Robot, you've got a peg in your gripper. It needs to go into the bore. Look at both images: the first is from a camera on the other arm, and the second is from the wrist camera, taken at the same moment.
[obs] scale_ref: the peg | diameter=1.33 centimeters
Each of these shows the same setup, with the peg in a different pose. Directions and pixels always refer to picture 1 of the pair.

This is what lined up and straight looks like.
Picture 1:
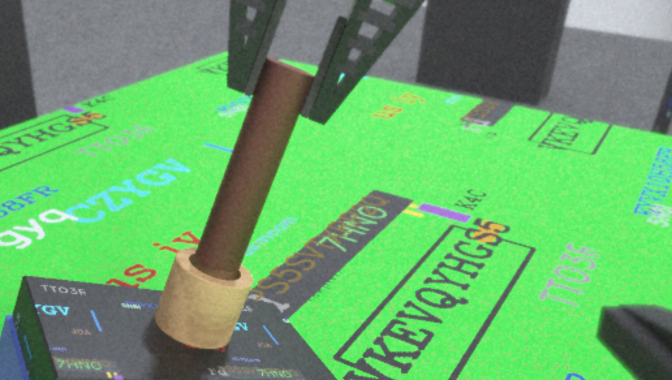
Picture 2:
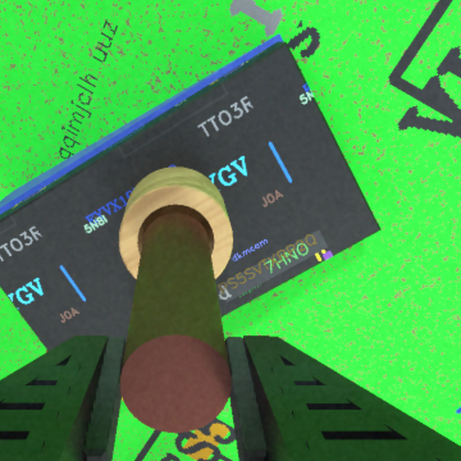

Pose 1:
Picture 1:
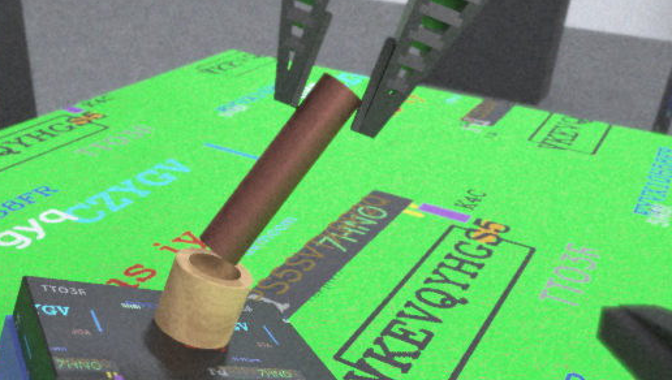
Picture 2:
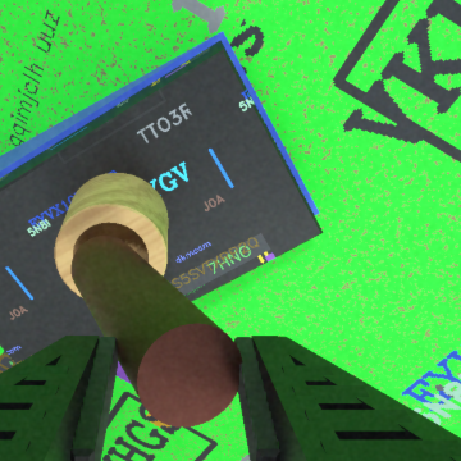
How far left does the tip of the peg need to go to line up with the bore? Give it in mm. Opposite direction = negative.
-0.9
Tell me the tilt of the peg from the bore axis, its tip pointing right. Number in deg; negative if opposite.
-16.6

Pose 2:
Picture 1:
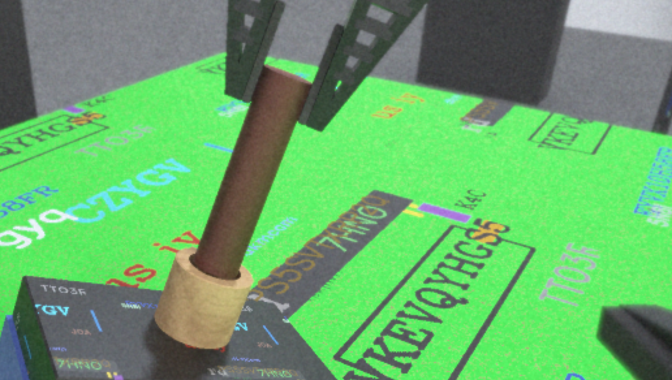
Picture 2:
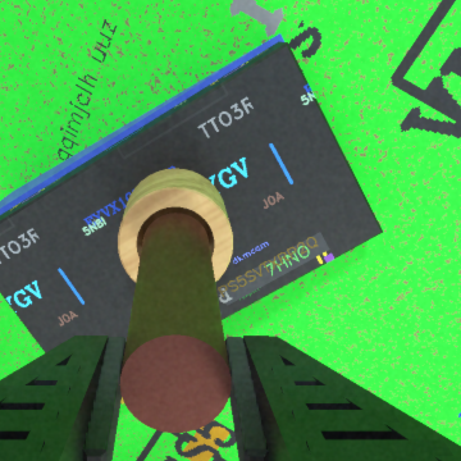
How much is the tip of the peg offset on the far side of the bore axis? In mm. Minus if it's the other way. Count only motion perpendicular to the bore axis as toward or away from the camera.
0.0
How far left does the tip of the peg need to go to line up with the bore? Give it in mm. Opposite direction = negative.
0.1
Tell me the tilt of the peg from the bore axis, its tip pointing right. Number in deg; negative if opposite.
0.0
